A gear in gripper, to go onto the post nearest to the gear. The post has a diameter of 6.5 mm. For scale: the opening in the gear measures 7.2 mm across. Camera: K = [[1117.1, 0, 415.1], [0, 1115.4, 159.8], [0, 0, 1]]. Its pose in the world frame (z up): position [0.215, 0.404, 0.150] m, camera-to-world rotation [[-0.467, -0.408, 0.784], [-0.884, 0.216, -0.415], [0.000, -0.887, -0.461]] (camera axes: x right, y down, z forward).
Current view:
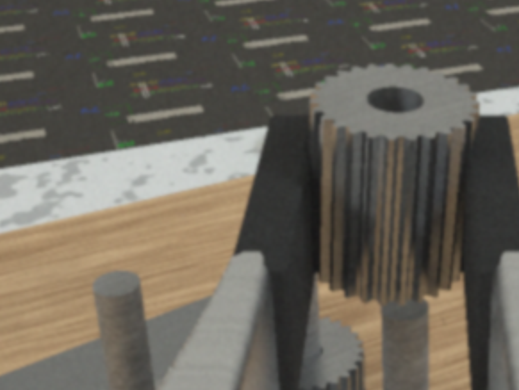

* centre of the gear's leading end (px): (386, 258)
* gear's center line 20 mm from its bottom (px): (393, 124)
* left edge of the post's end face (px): (381, 307)
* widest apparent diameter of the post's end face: 48 px
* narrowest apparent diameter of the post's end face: 28 px
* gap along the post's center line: 8.1 mm
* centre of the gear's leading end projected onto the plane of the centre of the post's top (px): (387, 308)
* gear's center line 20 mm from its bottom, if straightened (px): (384, 121)
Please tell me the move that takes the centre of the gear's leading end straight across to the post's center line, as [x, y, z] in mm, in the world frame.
[-0.7, -2.3, 0.0]
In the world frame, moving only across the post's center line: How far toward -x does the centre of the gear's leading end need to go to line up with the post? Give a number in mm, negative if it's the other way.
+0.7
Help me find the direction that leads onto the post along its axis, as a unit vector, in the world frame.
[0.00, 0.00, -1.00]
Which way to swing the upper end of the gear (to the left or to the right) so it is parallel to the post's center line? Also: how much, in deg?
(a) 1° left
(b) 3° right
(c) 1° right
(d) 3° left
d
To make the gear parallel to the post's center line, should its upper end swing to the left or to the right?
left
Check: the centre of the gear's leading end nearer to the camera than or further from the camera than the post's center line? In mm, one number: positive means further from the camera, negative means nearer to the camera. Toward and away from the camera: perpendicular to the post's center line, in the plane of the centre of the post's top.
-0.5
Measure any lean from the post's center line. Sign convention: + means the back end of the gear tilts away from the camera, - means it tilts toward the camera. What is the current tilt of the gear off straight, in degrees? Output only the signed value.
-2
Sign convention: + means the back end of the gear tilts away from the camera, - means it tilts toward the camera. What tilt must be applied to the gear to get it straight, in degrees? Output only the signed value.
+2
